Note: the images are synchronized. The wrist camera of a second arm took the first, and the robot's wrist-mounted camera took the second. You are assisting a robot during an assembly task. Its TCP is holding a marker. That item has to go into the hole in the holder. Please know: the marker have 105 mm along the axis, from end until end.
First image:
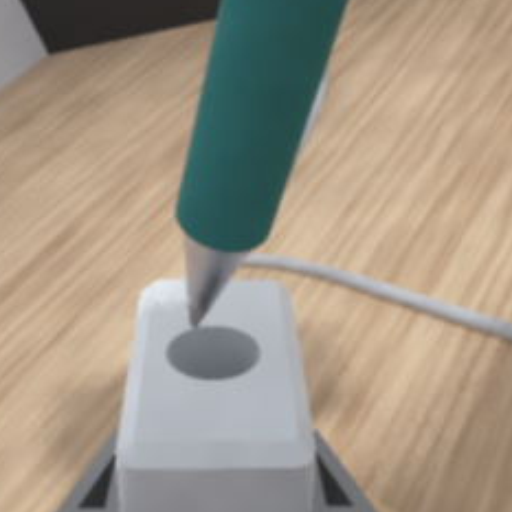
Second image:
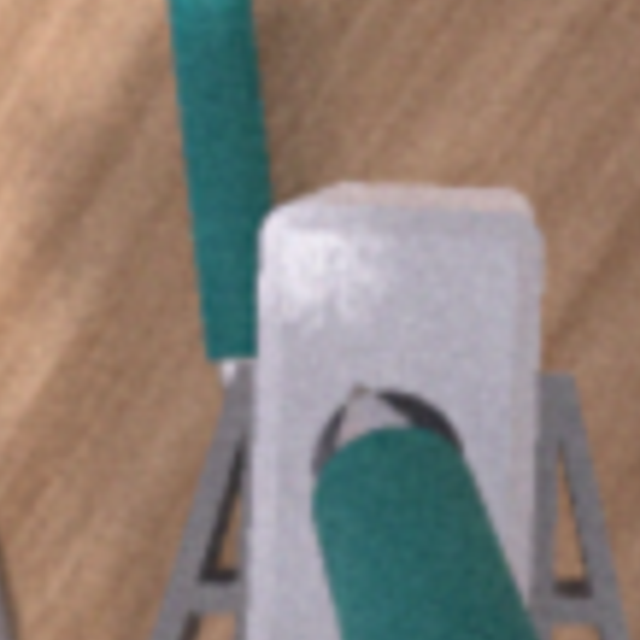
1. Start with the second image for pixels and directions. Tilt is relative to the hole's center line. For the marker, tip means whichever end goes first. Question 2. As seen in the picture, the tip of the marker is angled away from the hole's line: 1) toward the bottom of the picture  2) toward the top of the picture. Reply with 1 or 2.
2
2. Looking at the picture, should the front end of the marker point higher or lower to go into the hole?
lower
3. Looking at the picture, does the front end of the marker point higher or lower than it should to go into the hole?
higher
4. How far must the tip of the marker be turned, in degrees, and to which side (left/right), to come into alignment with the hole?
11 degrees, right
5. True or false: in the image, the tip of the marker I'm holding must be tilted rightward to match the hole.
True
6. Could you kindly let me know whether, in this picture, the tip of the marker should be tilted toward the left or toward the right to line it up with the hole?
The tip should be tilted toward the right.
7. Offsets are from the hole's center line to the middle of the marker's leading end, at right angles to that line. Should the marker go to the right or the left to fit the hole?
It should go to the right.
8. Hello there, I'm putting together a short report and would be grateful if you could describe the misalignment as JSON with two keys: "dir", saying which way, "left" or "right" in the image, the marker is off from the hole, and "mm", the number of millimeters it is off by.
{"dir": "left", "mm": 2.6}
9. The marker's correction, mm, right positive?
2.6 mm
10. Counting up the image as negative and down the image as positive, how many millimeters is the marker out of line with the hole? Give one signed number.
-6.8 mm
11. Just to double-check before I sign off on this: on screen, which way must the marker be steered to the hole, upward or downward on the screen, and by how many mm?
Downward, 6.8 mm
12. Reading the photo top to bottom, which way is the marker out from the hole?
Toward the top
